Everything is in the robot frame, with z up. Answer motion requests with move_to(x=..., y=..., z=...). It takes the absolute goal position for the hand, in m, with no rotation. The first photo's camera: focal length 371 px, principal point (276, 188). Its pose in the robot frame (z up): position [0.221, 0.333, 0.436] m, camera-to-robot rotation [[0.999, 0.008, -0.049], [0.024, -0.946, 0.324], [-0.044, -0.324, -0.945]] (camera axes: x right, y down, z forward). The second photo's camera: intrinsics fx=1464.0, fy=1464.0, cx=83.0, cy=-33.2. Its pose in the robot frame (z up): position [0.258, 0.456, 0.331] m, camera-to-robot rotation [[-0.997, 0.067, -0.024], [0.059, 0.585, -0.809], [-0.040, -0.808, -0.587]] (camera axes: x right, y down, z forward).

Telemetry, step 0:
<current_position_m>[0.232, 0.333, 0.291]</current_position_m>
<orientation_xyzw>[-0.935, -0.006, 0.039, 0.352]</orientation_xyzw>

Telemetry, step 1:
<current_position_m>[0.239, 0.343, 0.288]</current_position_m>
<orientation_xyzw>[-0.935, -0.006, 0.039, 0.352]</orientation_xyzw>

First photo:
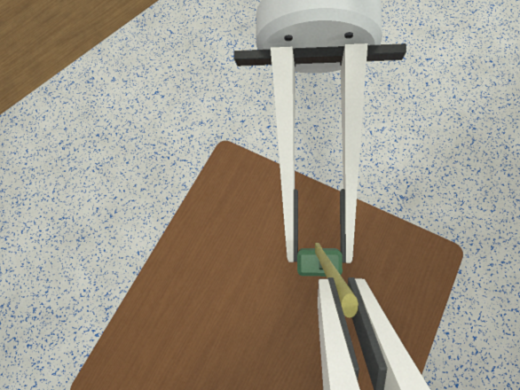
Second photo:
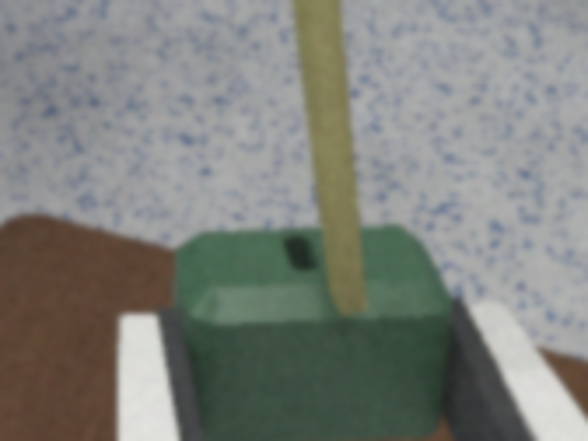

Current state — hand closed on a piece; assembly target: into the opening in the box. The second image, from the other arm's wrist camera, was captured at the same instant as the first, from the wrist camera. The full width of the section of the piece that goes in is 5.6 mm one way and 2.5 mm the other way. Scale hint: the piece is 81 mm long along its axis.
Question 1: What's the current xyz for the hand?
[0.239, 0.343, 0.288]
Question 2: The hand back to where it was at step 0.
move_to(x=0.232, y=0.333, z=0.291)
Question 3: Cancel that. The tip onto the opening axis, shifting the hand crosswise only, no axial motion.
move_to(x=0.242, y=0.334, z=0.286)
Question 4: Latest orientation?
[-0.935, -0.006, 0.039, 0.352]
